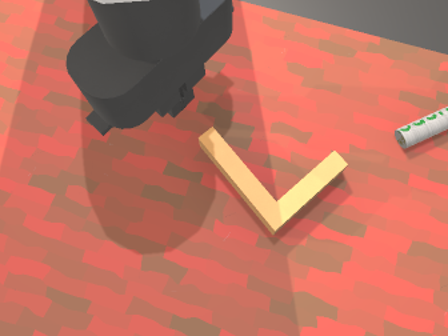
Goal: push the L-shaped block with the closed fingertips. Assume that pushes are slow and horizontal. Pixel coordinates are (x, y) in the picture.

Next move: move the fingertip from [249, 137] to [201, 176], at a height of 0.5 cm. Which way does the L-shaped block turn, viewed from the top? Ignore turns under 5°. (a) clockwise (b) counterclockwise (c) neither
b
